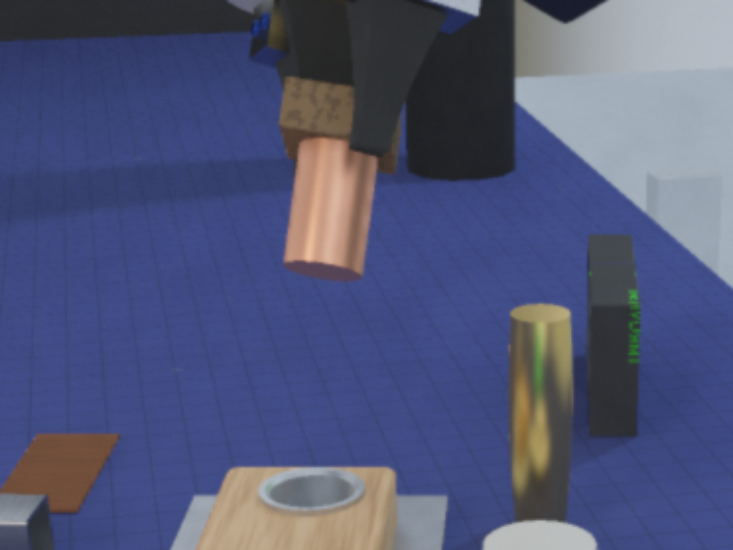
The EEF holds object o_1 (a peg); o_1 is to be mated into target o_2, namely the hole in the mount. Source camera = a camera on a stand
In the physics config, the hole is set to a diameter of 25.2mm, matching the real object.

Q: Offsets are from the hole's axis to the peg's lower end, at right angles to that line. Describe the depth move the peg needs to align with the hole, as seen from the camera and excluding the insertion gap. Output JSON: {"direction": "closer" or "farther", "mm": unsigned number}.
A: {"direction": "farther", "mm": 4.1}
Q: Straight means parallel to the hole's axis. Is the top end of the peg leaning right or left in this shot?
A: Right.
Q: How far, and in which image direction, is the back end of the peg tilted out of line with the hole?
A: 11° to the right
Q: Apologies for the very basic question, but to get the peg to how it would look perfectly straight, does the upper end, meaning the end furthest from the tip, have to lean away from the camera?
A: No
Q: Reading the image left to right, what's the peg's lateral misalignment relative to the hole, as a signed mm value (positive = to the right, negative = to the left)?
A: +7.1 mm
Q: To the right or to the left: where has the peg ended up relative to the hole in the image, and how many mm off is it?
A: To the right, 7.1 mm
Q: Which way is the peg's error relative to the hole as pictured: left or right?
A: Right
